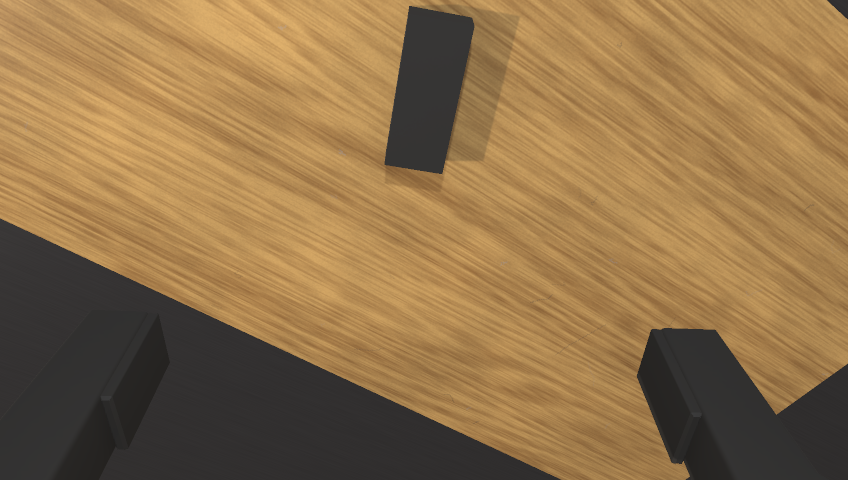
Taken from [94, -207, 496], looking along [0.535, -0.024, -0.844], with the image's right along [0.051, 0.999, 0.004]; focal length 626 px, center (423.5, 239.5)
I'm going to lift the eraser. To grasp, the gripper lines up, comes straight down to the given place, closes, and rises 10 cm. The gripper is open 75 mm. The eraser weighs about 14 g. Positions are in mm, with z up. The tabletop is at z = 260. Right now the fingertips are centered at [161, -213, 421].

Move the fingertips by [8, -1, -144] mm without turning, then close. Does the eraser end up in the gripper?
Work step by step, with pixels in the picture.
Open fingertips: [306, 83] and [516, 92]
Their height above the table: 17 mm
Way in: clear.
Between the pads: nothing. They close 4 mm short of it.
Answer: No

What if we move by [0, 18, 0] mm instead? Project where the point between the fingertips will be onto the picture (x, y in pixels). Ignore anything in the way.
[521, 340]

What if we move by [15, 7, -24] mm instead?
[449, 317]
